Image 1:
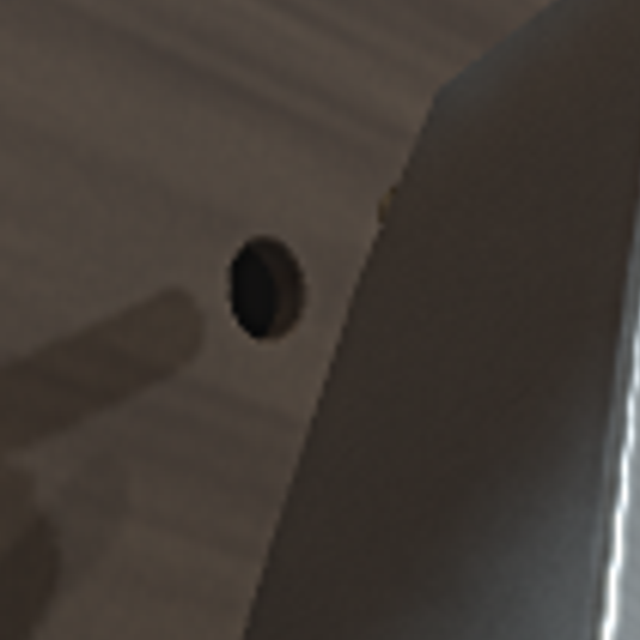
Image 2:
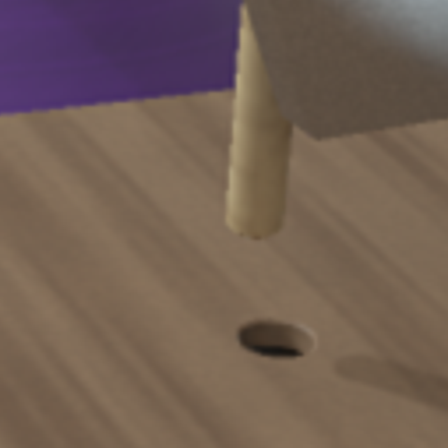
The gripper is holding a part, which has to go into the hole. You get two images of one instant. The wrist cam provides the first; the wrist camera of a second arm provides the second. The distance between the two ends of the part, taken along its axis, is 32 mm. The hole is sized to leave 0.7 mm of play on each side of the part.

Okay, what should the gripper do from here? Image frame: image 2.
Swing the part's back end 10° away from the camera, pivoting on its tip. Move the part 2.4 mm right and 0.8 mm away from the camera. Then guide it straight in.
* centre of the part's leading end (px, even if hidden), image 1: (402, 224)
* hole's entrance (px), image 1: (267, 290)
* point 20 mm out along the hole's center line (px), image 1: (547, 235)
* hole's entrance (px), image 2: (276, 337)
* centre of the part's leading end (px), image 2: (254, 226)
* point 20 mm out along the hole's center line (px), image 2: (302, 86)
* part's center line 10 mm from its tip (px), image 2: (264, 109)
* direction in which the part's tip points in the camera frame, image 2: [-0.10, 0.82, 0.56]
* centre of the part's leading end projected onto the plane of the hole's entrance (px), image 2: (243, 340)
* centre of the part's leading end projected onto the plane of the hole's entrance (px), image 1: (279, 249)
